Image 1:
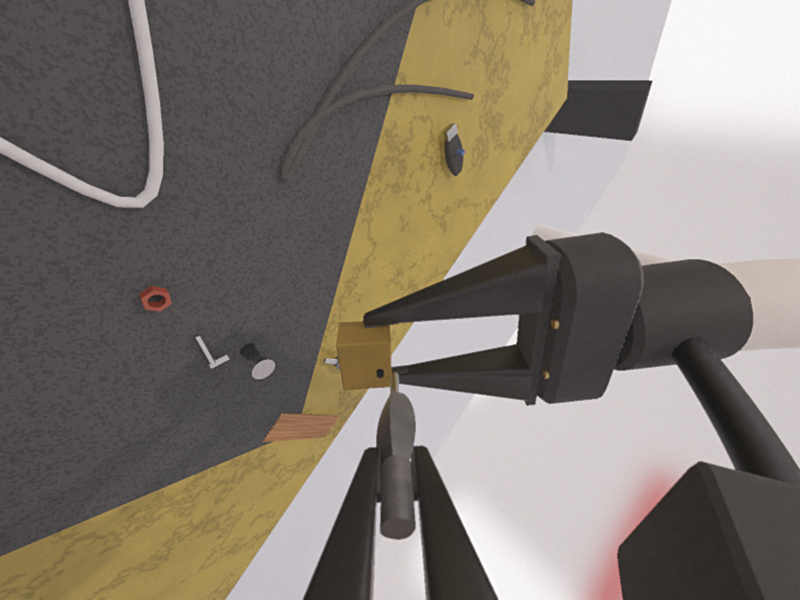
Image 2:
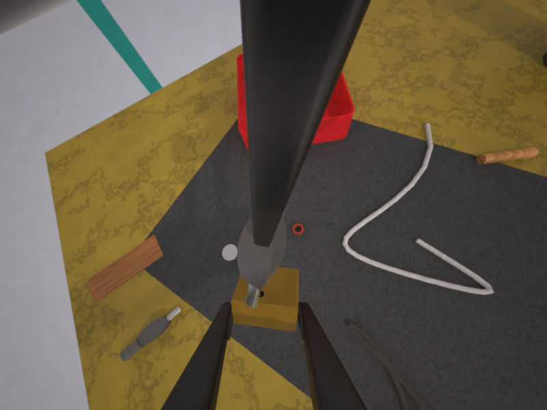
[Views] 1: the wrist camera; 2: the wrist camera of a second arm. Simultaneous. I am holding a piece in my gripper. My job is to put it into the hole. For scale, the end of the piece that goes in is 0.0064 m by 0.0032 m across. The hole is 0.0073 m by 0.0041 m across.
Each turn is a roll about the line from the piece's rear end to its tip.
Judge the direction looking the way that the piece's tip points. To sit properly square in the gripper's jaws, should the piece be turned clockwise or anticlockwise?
Anticlockwise
